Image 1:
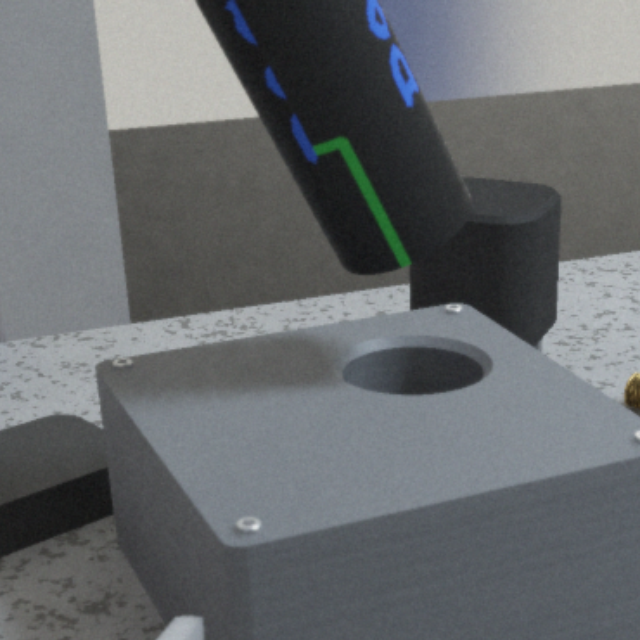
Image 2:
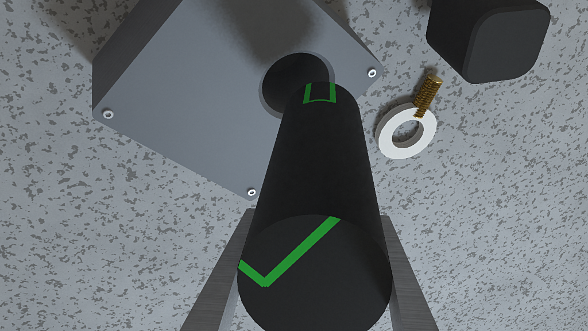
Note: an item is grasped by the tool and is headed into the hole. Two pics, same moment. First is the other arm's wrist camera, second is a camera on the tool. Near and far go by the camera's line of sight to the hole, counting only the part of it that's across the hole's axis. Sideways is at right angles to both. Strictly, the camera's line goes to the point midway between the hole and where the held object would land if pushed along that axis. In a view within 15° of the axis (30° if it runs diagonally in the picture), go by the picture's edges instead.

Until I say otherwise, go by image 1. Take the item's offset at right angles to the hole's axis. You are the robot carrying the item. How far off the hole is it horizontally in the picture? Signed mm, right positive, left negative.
-1 mm
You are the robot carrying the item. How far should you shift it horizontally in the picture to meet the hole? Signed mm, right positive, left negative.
+1 mm
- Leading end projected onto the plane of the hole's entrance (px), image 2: (300, 82)
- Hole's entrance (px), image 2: (297, 86)
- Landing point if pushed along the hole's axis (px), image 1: (407, 360)
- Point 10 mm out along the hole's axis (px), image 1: (412, 319)
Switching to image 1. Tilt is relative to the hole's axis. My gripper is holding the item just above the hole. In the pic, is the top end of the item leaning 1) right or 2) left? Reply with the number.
2
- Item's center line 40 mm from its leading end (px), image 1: (317, 57)
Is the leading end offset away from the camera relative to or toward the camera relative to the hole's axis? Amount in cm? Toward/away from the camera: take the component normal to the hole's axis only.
Away, 0.2 cm
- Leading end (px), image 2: (321, 119)
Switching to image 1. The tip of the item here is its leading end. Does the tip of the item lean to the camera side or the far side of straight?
It leans to the far side, by 12°.
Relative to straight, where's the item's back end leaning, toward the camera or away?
It's leaning toward the camera.
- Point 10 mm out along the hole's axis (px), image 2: (304, 98)
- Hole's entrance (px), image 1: (413, 363)
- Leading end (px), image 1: (405, 229)
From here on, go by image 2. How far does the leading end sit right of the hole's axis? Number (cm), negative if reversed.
0.2
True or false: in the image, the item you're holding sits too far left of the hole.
False
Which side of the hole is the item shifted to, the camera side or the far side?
The camera side, 1 mm.
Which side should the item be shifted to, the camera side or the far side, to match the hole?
The far side, 1 mm.
